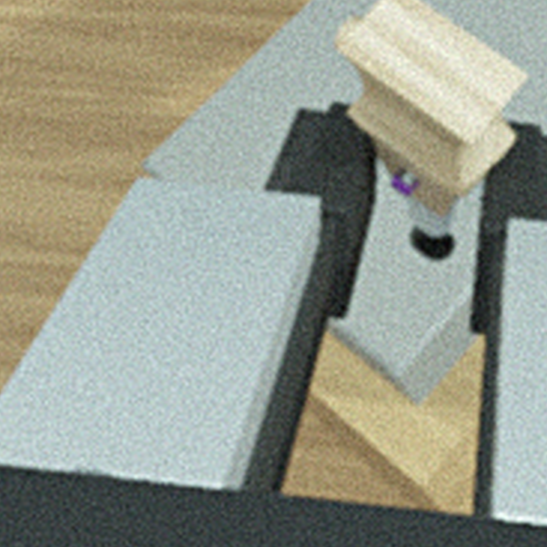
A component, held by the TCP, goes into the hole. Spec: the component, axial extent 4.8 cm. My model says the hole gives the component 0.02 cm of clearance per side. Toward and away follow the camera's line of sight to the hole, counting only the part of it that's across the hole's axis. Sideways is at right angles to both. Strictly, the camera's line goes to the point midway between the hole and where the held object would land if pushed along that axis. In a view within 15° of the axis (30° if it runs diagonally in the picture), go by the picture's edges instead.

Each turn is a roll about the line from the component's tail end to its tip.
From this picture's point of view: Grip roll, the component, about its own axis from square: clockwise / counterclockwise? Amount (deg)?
Clockwise, 32°
